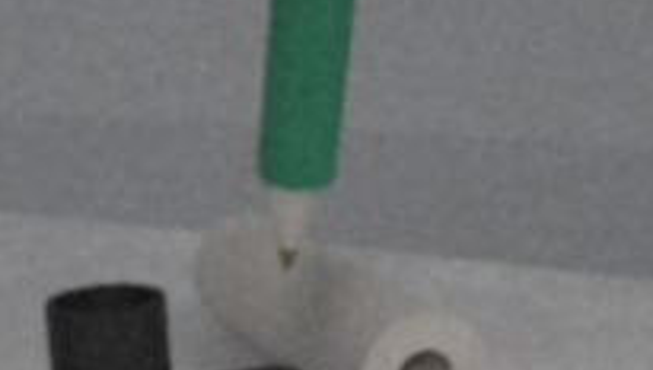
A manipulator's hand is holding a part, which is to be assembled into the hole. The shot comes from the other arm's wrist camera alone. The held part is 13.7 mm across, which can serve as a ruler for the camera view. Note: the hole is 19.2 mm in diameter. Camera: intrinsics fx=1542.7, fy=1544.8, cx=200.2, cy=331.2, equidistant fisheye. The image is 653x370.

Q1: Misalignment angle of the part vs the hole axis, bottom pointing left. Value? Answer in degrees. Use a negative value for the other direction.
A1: 6
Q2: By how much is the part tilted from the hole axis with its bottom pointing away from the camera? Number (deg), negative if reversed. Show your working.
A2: If it were straight, the part would be seen about 76° from end-on
It's seen about 58° from end-on
Its tail end leans 76 - 58 = 18° toward the camera, so its bottom points away from the camera
Final answer: 18
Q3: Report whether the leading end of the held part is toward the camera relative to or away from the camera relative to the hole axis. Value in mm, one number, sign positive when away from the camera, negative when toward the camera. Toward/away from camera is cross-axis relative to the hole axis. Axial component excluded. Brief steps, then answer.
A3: Bottom at (286, 267), hole at (105, 299)
Gap along the axis ≈ 6.8 mm
Pushed straight in, it lands at (288, 304)
Its miss has a component of 17.9 px toward the camera
Scale that way ≈ 1.48 px/mm
Offset = 17.9 / 1.48 = 12.1 mm
Final answer: -12.1
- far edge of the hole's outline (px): (106, 285)
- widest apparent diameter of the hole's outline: 104 px
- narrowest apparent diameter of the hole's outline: 27 px
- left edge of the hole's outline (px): (53, 302)
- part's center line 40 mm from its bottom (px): (307, 59)
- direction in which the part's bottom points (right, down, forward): [-0.05, 0.82, 0.57]
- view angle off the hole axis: 75°
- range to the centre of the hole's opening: 28.4 cm
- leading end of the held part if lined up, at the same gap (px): (102, 263)
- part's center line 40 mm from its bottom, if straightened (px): (274, 39)
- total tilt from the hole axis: 19°
